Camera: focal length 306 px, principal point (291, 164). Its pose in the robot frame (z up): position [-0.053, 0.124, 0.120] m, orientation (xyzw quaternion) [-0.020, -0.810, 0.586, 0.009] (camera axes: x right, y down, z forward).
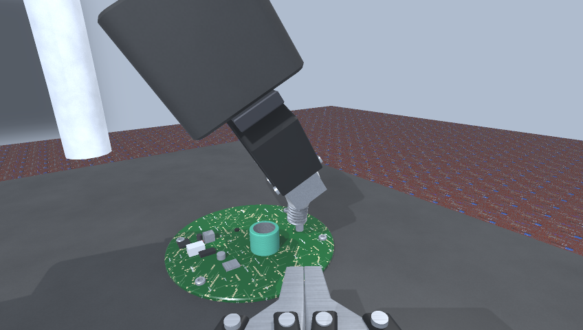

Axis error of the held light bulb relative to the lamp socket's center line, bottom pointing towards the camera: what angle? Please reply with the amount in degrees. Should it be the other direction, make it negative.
-9
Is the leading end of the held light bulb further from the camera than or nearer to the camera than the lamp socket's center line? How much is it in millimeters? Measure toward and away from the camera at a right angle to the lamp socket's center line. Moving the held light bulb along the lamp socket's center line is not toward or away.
further, 7.4 mm
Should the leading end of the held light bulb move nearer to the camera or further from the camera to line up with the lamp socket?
nearer
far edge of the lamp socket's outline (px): (264, 222)
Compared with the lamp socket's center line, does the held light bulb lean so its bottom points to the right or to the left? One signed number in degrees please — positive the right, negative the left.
-4
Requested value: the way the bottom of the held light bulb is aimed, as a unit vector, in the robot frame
[0.06, -0.15, -0.99]
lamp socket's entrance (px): (264, 227)
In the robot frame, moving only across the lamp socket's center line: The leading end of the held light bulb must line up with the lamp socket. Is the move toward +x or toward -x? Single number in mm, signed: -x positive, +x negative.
-21.9
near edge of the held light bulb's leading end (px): (297, 225)
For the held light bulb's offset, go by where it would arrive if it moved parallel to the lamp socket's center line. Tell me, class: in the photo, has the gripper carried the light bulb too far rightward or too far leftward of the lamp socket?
It has carried it too far rightward.
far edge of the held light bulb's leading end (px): (296, 213)
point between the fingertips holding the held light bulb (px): (302, 188)
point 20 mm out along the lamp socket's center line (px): (263, 199)
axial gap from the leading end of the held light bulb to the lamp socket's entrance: 1.2 mm
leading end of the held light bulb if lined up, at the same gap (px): (264, 226)
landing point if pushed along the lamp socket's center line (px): (296, 221)
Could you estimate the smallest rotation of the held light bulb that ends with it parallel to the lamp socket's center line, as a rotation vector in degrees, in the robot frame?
[9, 4, 0]
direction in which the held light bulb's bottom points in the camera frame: [-0.06, 0.89, 0.45]
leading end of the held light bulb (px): (296, 219)
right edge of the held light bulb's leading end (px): (306, 219)
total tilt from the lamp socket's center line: 9°
